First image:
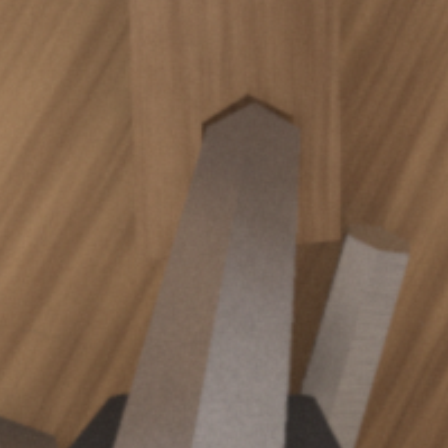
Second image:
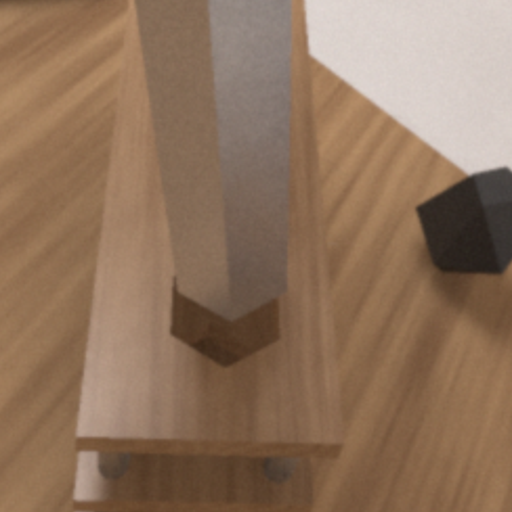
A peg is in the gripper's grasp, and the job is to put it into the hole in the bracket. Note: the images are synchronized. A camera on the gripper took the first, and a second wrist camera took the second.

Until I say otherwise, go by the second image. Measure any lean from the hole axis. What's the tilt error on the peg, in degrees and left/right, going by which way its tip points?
9° right
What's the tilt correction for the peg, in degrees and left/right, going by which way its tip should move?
9° left
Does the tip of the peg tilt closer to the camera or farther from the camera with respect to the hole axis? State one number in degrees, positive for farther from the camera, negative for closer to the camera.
4
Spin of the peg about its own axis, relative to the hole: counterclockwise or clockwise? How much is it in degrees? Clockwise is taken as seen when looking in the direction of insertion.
2° clockwise
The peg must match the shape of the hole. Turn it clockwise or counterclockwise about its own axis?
Counterclockwise
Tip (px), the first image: (253, 153)
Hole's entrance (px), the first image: (248, 145)
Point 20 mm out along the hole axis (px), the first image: (259, 191)
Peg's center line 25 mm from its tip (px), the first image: (241, 225)
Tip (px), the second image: (233, 263)
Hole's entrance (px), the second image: (225, 307)
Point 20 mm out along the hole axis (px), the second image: (242, 236)
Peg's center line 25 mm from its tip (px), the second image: (227, 166)
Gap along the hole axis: 9.3 mm
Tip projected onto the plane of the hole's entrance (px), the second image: (226, 294)
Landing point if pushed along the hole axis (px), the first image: (248, 133)
